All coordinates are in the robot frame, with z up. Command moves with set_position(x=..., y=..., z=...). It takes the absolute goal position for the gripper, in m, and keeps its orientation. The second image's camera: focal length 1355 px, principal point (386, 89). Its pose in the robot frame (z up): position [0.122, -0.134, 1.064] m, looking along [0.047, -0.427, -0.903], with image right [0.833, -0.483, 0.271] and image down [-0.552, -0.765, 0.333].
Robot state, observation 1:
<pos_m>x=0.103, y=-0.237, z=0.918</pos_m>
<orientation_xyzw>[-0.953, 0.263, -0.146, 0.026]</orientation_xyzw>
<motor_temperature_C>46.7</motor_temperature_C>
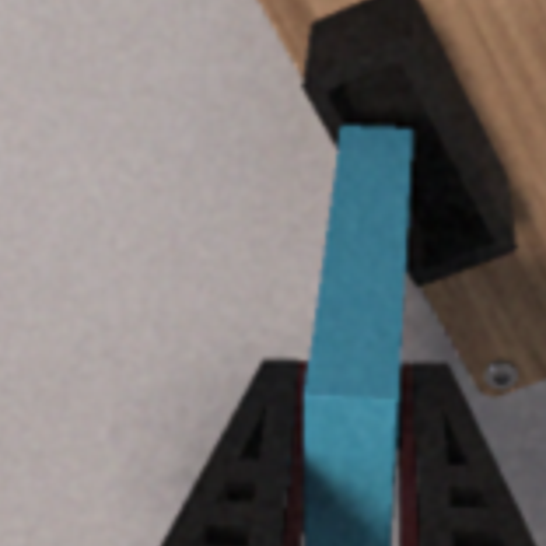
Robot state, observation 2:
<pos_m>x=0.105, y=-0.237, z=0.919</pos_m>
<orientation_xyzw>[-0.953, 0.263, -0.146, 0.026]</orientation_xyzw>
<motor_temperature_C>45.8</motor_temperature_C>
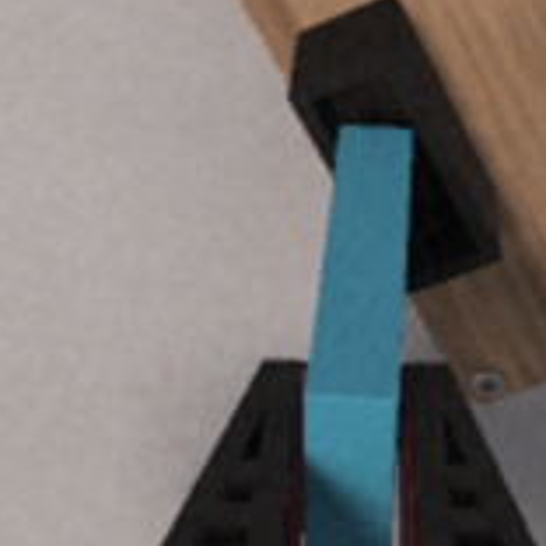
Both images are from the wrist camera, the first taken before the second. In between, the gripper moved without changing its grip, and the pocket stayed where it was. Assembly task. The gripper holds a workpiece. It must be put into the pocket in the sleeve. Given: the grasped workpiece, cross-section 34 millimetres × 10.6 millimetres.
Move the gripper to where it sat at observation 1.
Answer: set_position(x=0.103, y=-0.237, z=0.918)
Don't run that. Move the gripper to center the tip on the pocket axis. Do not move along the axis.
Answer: set_position(x=0.111, y=-0.233, z=0.921)
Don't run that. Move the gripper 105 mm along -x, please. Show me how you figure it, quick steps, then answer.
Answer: Now at x=0.105, y=-0.237, z=0.919
Move by x=-0.105, y=0.000, z=0.000
x: 0.105 - 0.105 = 0.000
y: -0.237 + 0.000 = -0.237
z: 0.919 + 0.000 = 0.919
Answer: set_position(x=0.000, y=-0.237, z=0.919)
